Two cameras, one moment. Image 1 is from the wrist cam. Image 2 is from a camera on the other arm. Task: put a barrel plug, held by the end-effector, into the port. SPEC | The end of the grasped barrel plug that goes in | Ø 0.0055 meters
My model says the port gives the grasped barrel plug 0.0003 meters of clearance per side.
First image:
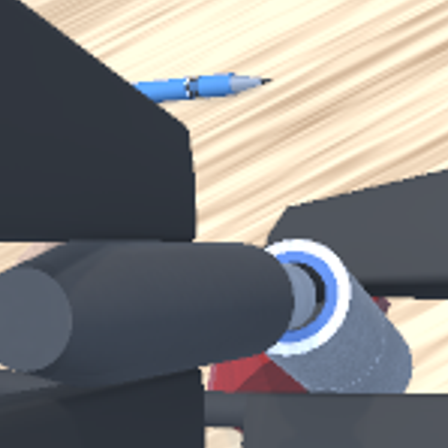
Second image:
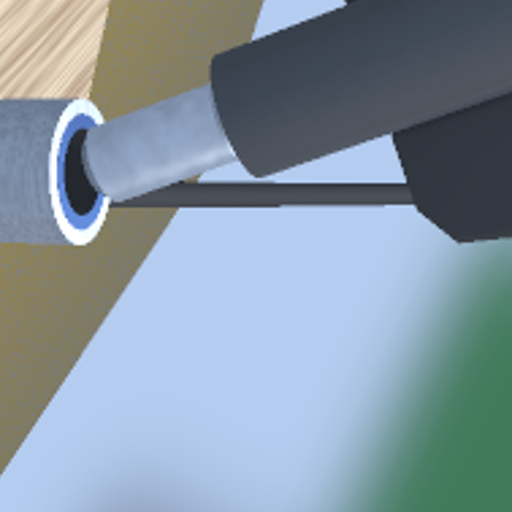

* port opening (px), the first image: (291, 296)
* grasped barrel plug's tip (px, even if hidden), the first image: (287, 296)
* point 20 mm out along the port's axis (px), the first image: (207, 212)
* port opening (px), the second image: (82, 171)
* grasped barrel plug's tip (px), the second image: (96, 168)
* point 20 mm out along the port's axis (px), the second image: (365, 176)
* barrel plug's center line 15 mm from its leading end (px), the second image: (294, 96)
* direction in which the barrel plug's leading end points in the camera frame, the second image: [-0.90, 0.31, 0.31]
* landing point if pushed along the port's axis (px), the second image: (82, 167)
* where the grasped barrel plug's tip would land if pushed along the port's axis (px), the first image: (291, 299)

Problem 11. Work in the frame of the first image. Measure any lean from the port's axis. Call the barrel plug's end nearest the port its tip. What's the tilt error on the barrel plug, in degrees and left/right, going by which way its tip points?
2° right

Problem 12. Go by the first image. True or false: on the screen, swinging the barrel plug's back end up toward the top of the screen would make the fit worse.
False

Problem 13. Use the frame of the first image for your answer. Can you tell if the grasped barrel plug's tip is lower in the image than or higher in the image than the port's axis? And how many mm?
0 mm

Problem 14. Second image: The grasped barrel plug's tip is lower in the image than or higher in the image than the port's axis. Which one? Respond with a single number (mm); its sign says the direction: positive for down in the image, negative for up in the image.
0
